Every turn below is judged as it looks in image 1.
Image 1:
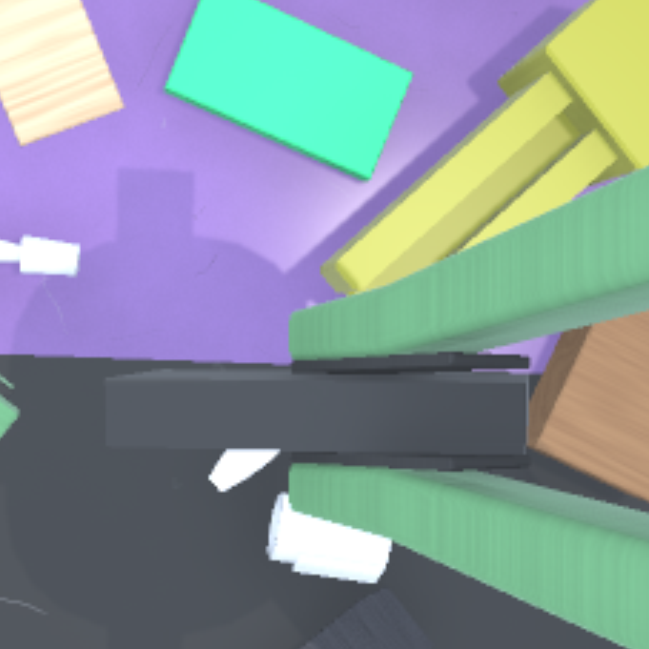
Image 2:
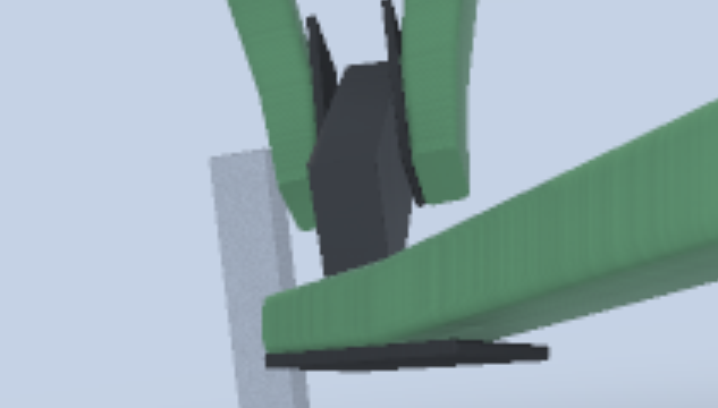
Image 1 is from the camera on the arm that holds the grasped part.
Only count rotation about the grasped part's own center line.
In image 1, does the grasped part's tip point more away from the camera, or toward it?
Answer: Away

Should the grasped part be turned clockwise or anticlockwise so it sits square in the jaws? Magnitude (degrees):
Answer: 5° clockwise
